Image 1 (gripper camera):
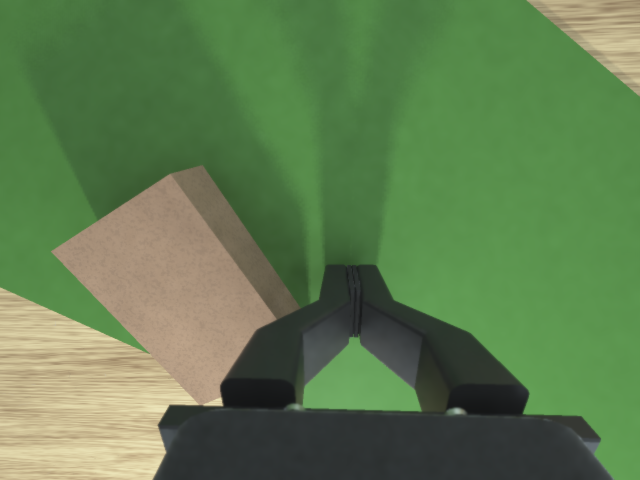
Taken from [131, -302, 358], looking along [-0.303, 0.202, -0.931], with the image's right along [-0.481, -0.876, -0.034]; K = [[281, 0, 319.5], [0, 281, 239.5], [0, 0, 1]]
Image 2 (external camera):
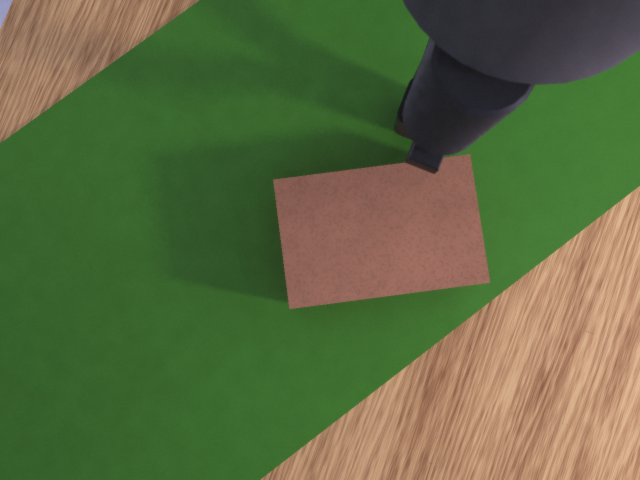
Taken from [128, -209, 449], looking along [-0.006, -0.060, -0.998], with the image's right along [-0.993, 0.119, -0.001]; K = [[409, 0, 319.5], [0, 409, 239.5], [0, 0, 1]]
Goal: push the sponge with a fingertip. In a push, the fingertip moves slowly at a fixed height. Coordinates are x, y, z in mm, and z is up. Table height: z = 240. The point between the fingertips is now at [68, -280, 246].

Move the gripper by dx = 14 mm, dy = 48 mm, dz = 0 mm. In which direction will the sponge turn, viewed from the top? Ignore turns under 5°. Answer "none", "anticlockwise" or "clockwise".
clockwise

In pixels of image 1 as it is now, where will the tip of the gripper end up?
[247, 303]

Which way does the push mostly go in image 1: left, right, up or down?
left

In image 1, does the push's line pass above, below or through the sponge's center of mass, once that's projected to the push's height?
Below it
